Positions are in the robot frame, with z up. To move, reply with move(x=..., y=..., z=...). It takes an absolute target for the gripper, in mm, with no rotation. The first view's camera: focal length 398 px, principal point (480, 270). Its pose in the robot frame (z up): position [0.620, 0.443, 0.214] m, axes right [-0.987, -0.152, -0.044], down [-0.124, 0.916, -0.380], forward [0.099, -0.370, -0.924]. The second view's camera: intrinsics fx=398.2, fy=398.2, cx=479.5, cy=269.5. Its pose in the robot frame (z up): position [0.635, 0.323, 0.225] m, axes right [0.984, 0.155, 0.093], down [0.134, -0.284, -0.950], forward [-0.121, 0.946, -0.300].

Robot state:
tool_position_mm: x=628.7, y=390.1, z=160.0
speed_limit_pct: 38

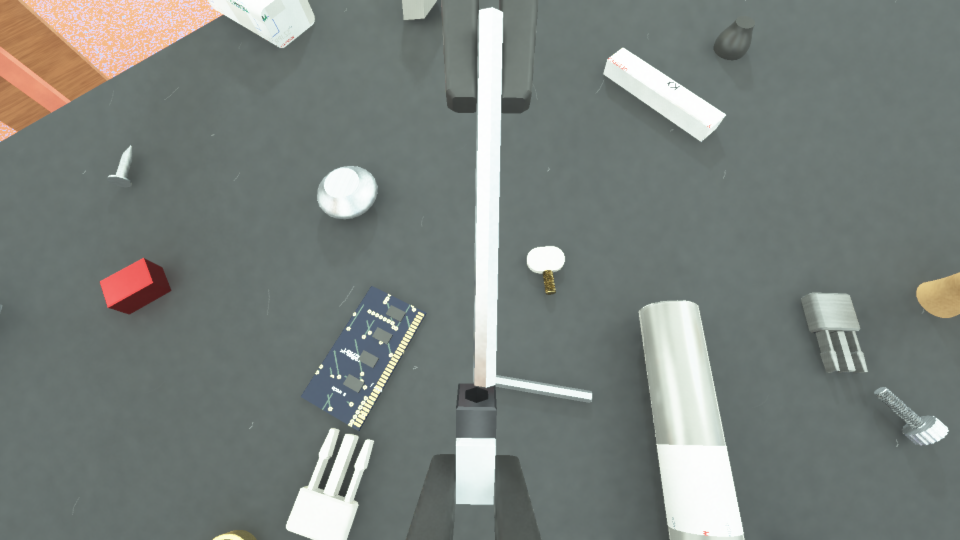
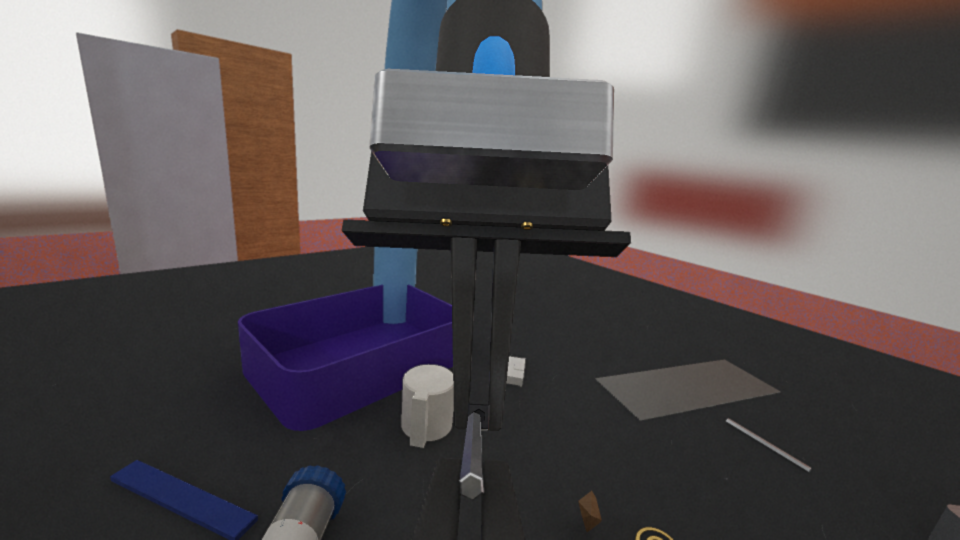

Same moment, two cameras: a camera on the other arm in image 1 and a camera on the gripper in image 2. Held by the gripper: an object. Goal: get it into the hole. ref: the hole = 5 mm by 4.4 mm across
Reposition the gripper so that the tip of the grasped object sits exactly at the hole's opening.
move(x=629.8, y=392.2, z=159.8)
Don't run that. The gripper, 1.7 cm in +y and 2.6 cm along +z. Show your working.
Now at x=628.7, y=390.1, z=160.0
Move by x=0.0, y=17.0, z=26.0
x: 628.7 + 0.0 = 628.7
y: 390.1 + 17.0 = 407.1
z: 160.0 + 26.0 = 186.0
Final answer: move(x=628.7, y=407.1, z=186.0)
